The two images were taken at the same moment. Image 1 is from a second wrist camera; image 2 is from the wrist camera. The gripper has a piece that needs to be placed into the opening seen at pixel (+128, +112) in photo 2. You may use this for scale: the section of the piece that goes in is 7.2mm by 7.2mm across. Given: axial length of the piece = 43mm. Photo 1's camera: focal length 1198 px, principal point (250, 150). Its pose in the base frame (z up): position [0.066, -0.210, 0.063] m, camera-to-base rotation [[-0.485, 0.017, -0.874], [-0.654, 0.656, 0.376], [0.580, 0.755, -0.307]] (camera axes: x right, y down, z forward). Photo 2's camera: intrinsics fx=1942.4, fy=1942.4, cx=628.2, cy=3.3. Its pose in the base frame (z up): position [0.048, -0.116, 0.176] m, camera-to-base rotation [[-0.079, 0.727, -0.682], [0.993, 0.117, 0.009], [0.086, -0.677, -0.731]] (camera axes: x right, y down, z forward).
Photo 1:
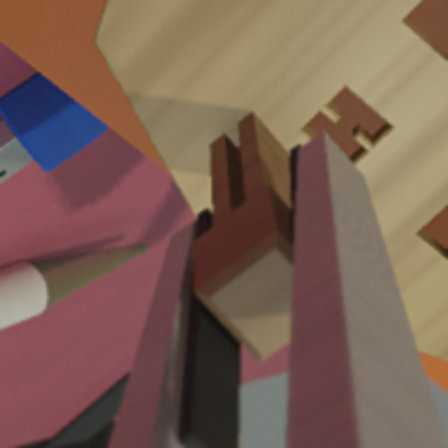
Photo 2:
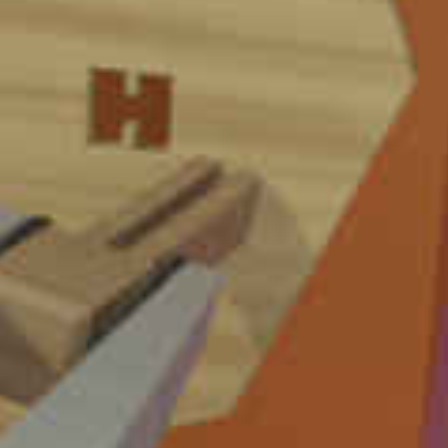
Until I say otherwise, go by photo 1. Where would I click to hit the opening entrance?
(346, 128)
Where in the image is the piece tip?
(248, 148)
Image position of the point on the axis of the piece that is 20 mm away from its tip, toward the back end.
(256, 207)
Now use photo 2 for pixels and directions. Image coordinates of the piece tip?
(223, 198)
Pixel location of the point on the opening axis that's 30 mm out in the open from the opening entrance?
(35, 206)
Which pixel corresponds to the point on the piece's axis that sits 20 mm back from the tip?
(140, 258)
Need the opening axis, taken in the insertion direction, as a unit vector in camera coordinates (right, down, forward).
[0.01, -0.21, 0.98]
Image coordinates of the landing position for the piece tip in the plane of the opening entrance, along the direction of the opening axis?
(225, 195)
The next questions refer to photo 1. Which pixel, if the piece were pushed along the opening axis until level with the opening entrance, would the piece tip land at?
(248, 145)
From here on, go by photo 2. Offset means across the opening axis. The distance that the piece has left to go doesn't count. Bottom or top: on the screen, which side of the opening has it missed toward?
bottom
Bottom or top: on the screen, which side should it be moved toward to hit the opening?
top
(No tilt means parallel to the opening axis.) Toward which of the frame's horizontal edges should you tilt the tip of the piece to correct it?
Toward the top edge
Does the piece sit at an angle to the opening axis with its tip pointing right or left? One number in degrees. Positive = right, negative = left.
9
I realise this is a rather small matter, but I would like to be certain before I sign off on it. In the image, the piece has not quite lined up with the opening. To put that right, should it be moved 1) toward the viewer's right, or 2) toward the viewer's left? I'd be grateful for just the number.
2
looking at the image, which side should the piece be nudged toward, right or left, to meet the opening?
left
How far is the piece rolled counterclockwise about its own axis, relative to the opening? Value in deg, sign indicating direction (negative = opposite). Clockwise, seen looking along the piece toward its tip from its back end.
-10
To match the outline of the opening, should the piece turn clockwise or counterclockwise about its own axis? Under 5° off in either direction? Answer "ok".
counterclockwise
